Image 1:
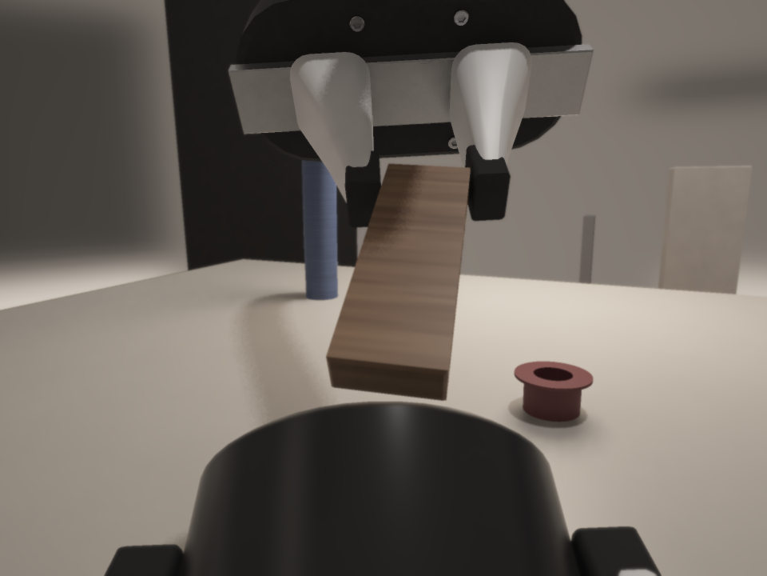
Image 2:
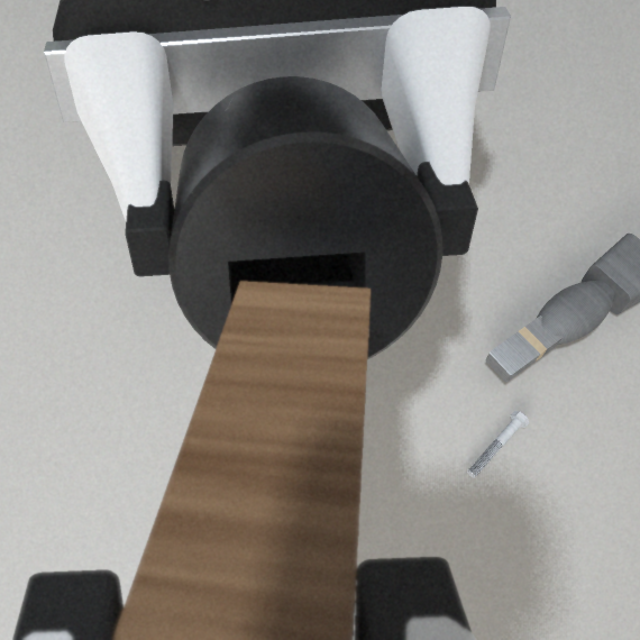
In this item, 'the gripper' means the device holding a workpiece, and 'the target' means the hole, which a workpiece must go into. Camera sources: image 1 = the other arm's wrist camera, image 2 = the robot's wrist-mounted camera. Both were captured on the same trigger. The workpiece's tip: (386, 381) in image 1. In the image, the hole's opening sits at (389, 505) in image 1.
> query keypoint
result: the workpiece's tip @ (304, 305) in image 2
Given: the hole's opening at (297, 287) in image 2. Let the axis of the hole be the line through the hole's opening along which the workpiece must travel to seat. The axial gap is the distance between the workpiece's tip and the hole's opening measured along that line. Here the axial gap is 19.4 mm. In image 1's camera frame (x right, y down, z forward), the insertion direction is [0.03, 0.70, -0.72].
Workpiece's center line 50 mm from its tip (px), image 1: (420, 219)
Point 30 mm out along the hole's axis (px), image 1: (383, 361)
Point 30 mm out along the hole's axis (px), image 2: (314, 377)
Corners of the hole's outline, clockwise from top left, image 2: (227, 261), (365, 251), (365, 312), (232, 321)
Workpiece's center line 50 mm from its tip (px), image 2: (259, 535)
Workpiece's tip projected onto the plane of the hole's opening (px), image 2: (294, 254)
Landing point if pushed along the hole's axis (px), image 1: (390, 484)
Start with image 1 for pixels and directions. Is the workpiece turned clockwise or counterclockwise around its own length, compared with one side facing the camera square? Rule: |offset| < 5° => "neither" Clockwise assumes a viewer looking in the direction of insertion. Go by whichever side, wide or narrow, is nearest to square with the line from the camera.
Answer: Clockwise
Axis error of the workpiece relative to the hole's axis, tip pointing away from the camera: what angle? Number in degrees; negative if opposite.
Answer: -1
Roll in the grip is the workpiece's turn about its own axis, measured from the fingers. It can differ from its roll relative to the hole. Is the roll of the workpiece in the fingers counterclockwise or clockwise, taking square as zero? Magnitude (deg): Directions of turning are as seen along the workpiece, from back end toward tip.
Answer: 0°
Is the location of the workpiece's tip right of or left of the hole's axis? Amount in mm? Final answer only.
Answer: 0 mm
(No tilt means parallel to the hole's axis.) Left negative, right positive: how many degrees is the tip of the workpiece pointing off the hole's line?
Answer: -12°
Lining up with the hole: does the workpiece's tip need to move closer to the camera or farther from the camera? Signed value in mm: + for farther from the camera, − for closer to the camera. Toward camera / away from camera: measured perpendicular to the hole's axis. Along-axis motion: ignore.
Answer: 8
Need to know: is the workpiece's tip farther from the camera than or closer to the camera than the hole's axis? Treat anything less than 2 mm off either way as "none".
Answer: Closer
